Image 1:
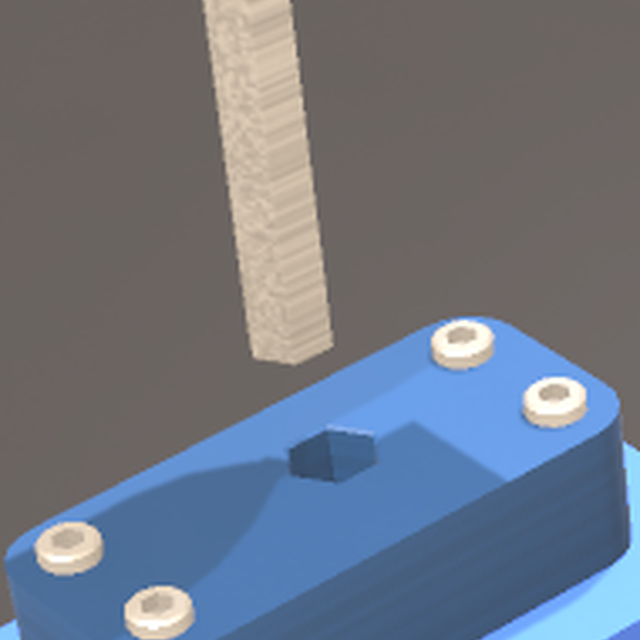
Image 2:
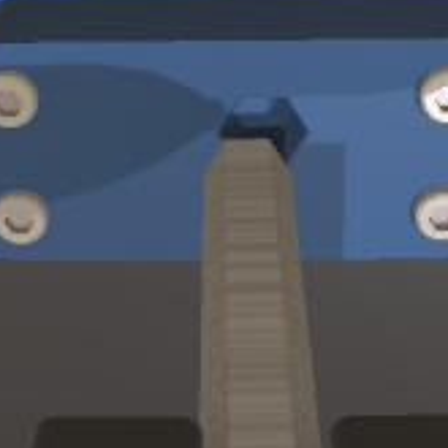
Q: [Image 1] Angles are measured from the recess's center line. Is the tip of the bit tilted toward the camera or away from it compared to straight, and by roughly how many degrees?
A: Toward the camera, 2°

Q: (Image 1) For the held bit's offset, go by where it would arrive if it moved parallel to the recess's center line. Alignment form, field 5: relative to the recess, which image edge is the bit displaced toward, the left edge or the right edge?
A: Left edge

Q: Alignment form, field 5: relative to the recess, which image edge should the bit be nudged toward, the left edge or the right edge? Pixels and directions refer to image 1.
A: Right edge
